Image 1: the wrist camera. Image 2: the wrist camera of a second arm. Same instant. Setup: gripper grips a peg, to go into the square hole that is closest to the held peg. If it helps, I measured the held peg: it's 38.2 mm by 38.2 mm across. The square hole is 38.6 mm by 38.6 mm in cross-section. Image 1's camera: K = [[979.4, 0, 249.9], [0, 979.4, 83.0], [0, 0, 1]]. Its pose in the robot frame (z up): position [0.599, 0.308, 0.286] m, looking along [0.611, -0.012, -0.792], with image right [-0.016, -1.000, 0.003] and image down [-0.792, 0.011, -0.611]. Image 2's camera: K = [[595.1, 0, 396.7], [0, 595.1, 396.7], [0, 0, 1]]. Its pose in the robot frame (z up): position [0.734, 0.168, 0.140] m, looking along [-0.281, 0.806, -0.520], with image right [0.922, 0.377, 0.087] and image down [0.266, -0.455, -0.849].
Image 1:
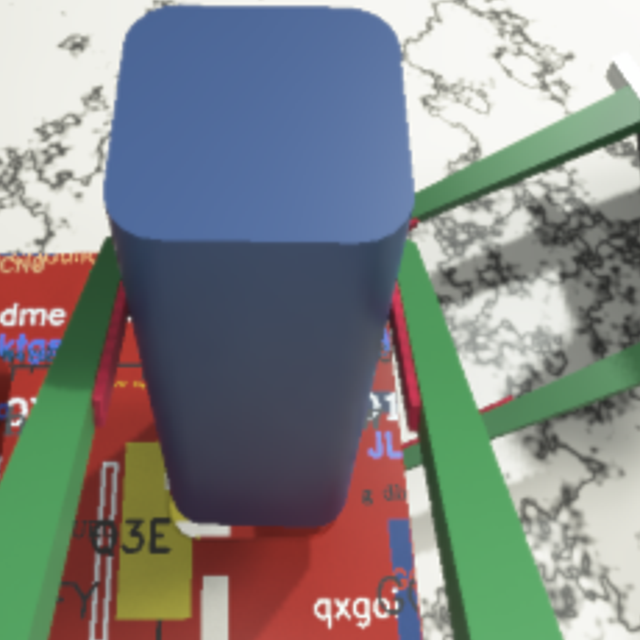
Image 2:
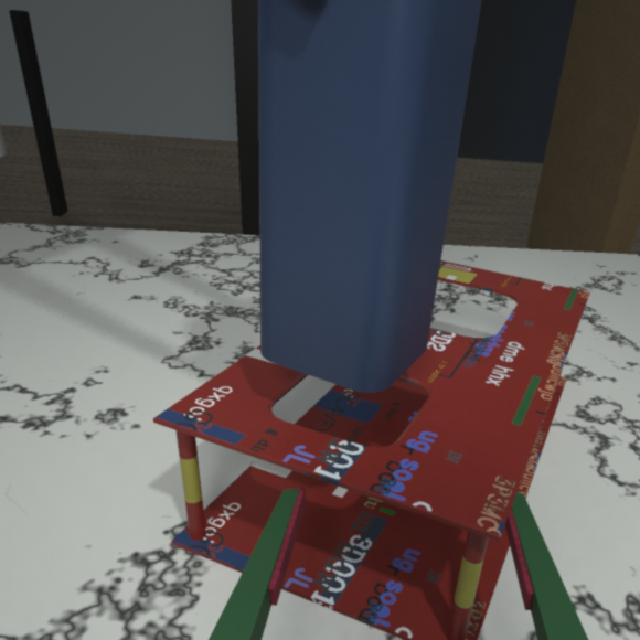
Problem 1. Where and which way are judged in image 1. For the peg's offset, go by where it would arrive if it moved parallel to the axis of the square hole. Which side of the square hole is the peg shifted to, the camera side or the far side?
The camera side, 1.9 mm.
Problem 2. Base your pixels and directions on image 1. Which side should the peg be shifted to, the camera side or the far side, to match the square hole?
The far side, 1.9 mm.
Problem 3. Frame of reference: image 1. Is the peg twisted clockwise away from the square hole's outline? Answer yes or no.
Yes
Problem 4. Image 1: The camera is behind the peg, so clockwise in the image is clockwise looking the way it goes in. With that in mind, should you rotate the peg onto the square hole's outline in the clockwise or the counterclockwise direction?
Rotate it in the counterclockwise direction.
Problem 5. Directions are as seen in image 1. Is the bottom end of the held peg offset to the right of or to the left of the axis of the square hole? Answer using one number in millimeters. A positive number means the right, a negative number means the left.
1.7
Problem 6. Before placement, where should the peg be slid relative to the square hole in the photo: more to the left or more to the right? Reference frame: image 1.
It should be slid more to the left.
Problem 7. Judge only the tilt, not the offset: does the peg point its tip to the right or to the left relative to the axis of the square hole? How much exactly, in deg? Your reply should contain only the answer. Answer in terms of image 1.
right, 1°
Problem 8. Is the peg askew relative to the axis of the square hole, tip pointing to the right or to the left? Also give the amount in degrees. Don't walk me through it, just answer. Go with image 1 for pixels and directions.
right, 1°
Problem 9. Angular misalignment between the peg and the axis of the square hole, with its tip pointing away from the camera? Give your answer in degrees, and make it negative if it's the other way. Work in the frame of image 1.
-1
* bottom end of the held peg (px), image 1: (259, 435)
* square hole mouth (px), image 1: (252, 450)
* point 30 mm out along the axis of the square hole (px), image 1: (252, 406)
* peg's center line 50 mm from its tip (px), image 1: (259, 340)
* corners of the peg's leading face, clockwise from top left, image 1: (180, 353), (342, 356), (348, 527), (168, 524)
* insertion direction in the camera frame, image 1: [0.00, 0.61, 0.79]
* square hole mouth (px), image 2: (353, 397)
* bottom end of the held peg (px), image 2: (347, 348)
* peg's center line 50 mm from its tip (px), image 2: (361, 160)
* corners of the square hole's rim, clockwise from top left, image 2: (260, 410), (326, 355), (435, 386), (387, 451)
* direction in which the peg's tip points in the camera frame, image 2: [-0.11, 0.85, 0.52]
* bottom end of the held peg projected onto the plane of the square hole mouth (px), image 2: (344, 398)
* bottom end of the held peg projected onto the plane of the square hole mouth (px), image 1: (259, 458)
